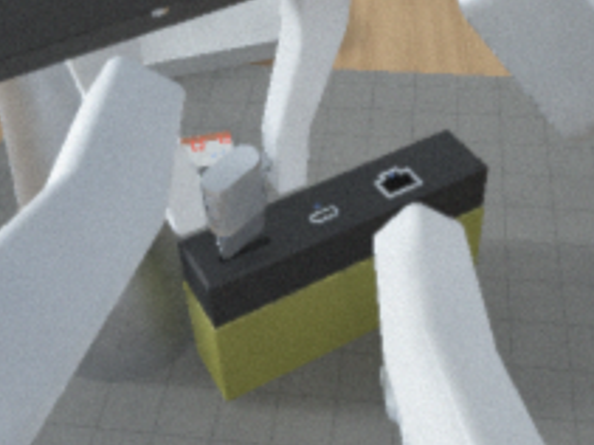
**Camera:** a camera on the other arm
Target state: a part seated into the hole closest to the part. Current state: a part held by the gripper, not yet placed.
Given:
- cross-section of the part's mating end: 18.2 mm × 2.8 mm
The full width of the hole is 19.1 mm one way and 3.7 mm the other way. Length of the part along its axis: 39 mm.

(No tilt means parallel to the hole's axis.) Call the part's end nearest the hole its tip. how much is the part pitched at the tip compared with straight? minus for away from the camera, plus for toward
-10.5°
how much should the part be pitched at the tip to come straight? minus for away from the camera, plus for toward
+10.5°
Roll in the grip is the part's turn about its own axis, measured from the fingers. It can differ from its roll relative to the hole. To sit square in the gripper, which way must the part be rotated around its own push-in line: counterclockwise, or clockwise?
It must be rotated clockwise, by 16.4 degrees.
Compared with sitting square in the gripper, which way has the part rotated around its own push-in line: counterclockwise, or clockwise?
It has rotated counterclockwise, by 16.4 degrees.
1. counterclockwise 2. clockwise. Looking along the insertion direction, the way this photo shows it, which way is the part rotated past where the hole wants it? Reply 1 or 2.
1
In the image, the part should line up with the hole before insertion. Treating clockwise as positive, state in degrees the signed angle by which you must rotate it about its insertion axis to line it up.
+16.0°
